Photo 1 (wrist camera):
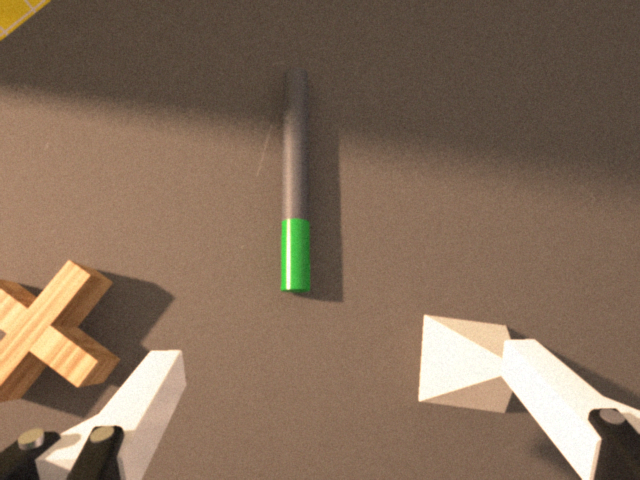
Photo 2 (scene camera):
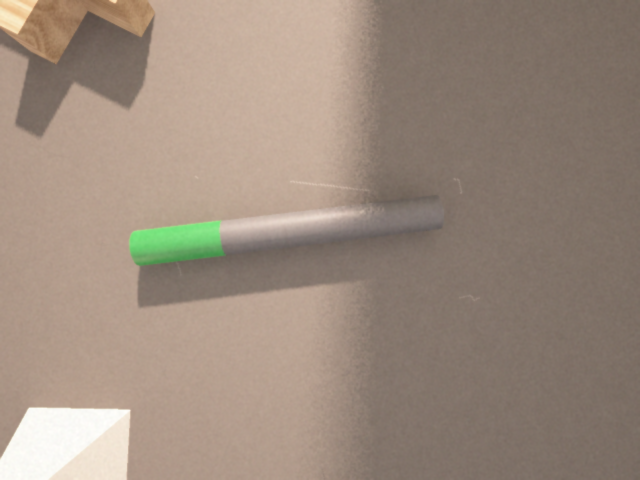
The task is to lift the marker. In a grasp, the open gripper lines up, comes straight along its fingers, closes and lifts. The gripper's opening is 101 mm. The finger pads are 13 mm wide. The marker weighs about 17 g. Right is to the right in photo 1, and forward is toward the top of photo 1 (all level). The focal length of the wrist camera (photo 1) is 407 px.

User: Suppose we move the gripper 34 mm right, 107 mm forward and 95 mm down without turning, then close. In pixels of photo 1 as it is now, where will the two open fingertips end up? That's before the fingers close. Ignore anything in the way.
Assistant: (303, 174) and (468, 170)

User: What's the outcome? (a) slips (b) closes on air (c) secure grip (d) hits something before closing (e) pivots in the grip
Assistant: d

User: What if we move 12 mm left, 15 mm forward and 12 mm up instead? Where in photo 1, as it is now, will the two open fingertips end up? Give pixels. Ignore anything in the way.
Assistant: (133, 318) and (475, 308)

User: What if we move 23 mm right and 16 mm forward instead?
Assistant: (259, 318) and (566, 309)

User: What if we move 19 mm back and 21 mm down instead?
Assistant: (198, 421) and (481, 411)

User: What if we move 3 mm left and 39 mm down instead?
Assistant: (206, 363) and (452, 355)

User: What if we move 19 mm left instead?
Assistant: (122, 368) and (443, 358)

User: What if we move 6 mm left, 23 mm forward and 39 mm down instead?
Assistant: (202, 306) and (440, 299)

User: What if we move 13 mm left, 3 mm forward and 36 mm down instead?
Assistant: (180, 356) and (430, 348)

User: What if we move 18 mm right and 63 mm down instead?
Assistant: (265, 361) and (480, 354)
